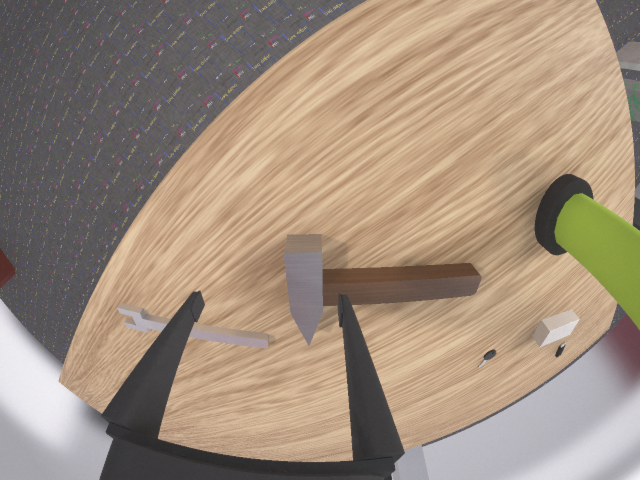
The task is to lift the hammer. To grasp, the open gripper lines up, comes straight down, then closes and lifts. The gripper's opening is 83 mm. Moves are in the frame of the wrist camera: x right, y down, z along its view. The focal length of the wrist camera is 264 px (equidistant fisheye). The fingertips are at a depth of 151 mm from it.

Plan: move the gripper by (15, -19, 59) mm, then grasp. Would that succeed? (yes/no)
yes

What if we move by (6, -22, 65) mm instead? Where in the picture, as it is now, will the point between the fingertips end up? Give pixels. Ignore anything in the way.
(289, 256)

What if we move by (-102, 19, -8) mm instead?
(127, 319)

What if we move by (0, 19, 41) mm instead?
(278, 313)

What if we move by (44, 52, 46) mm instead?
(336, 350)
